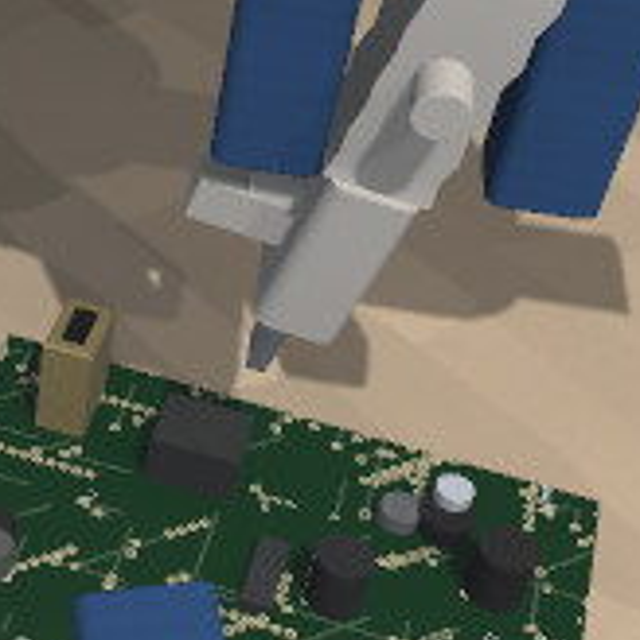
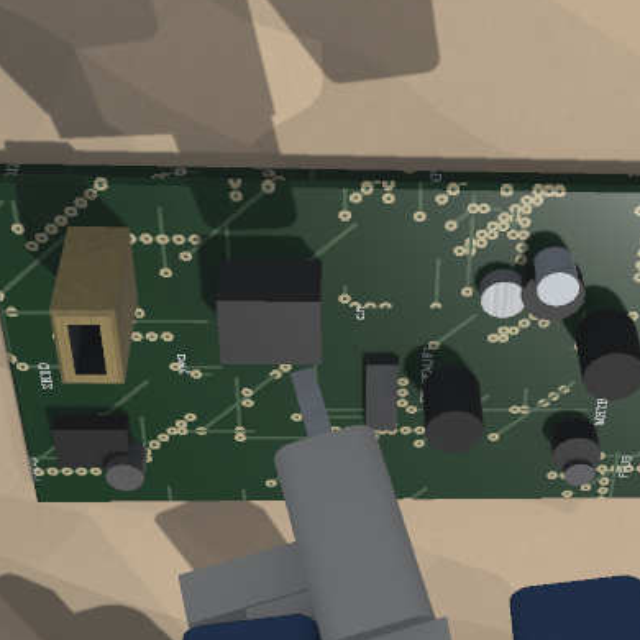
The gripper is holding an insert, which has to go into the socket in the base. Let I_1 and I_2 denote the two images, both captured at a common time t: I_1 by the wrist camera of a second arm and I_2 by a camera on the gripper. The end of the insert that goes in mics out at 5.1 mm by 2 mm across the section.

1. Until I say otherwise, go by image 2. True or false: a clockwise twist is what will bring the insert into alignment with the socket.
True
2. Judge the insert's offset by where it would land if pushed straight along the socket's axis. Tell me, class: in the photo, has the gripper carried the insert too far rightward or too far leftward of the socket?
It has carried it too far rightward.
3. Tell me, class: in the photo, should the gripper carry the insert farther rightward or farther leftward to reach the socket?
It should carry it farther leftward.
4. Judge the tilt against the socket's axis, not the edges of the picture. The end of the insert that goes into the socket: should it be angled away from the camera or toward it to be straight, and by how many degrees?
Away from the camera, 3°
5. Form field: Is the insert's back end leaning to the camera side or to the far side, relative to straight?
The back end leans 3° to the far side.
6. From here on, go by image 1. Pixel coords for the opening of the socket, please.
(80, 325)
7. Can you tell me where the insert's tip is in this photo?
(256, 352)
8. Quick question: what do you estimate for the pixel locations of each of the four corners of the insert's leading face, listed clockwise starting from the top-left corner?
(250, 331), (268, 337), (263, 374), (244, 368)
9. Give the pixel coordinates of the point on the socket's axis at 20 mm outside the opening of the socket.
(98, 175)
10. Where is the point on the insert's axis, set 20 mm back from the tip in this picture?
(333, 225)
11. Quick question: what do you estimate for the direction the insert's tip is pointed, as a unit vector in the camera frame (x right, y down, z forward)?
[-0.25, 0.57, 0.78]
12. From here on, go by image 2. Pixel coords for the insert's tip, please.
(306, 388)
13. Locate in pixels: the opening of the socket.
(87, 350)
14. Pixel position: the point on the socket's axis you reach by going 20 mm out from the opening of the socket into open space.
(55, 517)
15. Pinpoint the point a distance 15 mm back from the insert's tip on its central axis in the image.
(345, 519)
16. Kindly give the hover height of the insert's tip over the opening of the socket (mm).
3.9
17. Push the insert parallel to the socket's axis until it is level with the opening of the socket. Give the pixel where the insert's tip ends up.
(307, 358)
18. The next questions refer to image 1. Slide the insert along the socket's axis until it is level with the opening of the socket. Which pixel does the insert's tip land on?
(250, 379)
